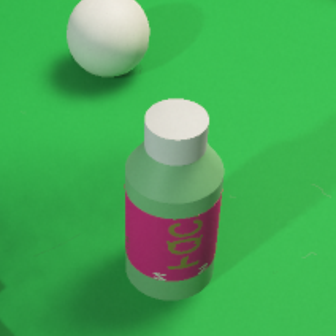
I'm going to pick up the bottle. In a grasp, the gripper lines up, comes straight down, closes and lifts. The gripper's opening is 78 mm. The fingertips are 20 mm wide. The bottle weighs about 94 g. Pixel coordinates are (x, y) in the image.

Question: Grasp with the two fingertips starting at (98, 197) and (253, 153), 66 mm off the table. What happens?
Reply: It's held firmly, and lifts cleanly.
